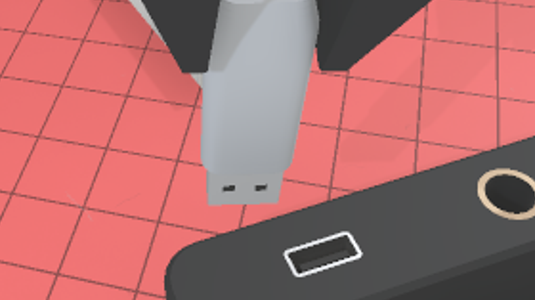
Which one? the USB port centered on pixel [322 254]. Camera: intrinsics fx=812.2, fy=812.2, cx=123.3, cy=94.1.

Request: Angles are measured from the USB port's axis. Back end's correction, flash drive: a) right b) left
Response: b
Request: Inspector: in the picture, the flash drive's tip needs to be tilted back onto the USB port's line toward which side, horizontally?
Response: Right
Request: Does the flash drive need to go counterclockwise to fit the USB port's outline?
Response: Yes
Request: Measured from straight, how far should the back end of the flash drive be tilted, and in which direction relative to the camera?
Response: 6°, away from the camera
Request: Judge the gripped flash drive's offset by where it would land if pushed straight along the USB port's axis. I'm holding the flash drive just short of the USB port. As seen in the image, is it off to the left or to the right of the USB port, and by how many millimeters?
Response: To the left, 15 mm
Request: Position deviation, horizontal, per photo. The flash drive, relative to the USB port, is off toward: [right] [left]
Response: Left
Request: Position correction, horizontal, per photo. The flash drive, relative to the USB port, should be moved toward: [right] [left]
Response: Right
